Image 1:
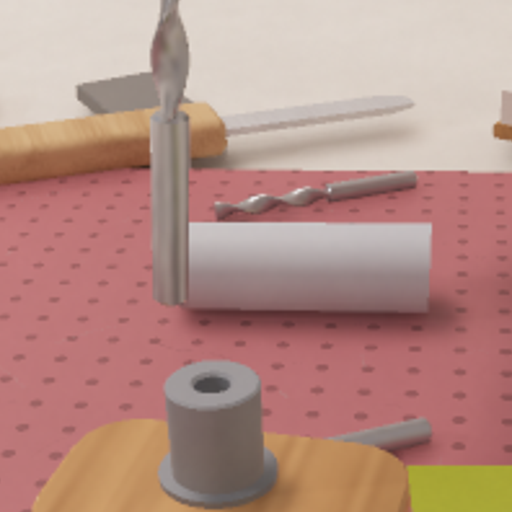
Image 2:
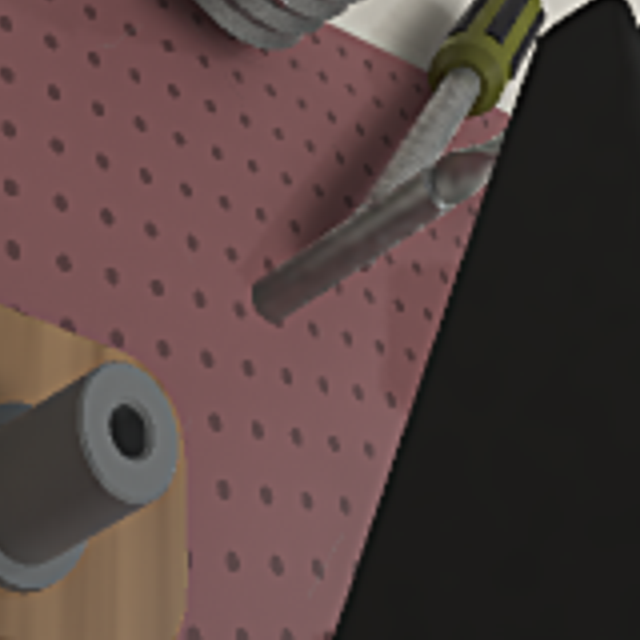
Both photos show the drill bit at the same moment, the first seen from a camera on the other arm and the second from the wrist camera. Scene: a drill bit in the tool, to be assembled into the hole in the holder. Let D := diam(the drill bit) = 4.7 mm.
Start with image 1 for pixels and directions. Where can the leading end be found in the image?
x=170, y=299

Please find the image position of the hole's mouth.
x=212, y=382

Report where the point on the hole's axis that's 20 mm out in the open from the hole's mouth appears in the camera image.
x=203, y=249

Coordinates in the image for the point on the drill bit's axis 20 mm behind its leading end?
x=170, y=148

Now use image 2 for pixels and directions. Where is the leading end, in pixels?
x=265, y=303

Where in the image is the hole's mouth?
x=132, y=428

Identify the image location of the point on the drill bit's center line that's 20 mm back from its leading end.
x=409, y=207

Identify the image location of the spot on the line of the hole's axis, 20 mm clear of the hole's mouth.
x=285, y=337

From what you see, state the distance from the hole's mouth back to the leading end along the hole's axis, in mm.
15.6

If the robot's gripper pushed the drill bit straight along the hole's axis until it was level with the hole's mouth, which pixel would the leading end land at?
x=151, y=372

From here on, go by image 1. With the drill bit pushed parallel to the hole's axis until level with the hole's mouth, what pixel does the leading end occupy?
x=179, y=403

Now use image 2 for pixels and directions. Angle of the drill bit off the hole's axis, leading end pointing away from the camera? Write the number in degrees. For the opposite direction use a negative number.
4

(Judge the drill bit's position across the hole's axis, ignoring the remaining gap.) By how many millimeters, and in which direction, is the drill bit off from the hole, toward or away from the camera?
6.0 mm away from the camera

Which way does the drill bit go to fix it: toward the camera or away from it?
Toward the camera, 6.0 mm.
